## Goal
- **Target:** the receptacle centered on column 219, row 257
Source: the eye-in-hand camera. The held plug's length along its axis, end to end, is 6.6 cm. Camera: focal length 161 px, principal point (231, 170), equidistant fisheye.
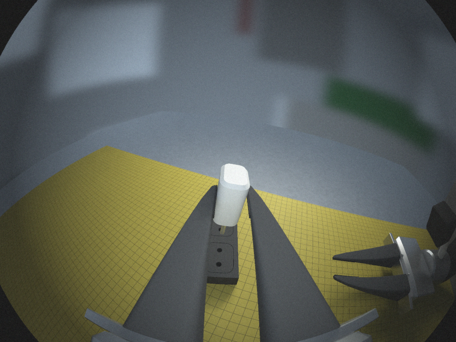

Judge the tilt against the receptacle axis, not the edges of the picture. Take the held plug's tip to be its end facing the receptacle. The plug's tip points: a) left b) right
a
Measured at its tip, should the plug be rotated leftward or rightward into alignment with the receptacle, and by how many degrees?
Rightward, 7°
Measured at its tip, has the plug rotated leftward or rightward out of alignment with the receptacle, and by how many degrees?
Leftward, 7°
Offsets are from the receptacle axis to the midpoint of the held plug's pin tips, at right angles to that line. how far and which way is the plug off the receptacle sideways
1.7 mm right
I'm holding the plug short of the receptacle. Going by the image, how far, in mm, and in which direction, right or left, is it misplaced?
1.7 mm, right
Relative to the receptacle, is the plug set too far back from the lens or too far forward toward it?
Too far back from the lens, 18.6 mm.
